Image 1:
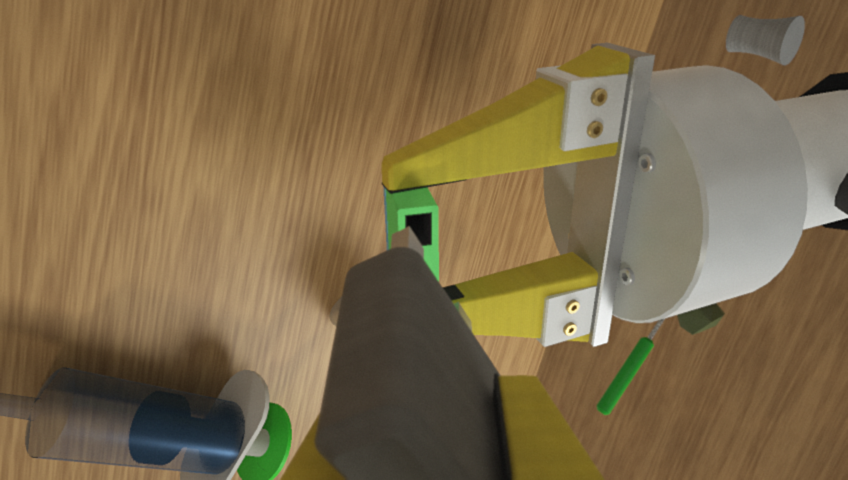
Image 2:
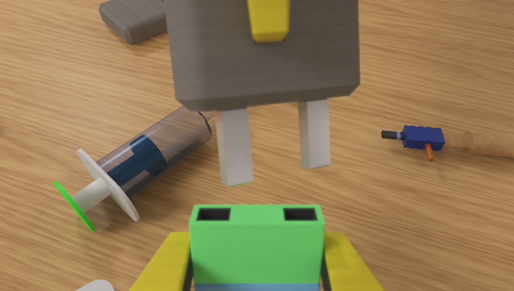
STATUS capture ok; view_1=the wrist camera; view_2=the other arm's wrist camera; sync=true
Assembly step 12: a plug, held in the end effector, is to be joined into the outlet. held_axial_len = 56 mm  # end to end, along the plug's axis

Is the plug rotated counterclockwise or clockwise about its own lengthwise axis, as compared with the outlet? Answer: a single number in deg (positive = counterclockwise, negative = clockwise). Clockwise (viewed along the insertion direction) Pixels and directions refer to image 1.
+28

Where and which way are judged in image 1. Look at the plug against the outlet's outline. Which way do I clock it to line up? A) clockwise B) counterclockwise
A

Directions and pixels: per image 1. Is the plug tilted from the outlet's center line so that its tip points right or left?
Right

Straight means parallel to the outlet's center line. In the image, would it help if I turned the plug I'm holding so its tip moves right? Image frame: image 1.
No

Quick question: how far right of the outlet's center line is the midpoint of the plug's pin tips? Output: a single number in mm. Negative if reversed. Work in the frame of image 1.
+2.3

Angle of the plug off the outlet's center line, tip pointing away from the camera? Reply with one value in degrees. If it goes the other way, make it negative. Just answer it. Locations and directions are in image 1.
0

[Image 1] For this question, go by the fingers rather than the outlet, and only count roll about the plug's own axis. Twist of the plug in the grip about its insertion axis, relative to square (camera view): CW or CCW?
CCW

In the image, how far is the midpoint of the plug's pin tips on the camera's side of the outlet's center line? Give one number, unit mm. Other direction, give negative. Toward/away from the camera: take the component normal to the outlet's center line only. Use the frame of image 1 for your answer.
+4.8

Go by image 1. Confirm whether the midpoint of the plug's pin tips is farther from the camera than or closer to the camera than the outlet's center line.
Closer
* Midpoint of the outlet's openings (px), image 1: (419, 271)
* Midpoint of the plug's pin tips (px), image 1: (433, 278)
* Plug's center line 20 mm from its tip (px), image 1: (434, 343)
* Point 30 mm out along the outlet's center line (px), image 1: (451, 352)
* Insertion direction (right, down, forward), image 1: [-0.21, -0.47, 0.86]
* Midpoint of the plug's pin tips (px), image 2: (278, 174)
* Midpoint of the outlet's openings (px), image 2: (257, 214)
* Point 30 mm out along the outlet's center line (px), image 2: (257, 99)
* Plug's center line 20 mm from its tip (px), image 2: (273, 91)
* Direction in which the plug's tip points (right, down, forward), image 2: [0.07, 0.98, 0.17]
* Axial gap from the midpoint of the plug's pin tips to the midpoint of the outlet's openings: 11.6 mm
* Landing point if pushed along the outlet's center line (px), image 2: (277, 215)
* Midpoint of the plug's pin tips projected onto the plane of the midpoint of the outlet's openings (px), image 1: (422, 251)

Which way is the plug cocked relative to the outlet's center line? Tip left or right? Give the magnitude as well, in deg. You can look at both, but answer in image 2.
5° right

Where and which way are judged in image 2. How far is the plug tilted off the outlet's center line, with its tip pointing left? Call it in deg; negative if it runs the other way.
-5
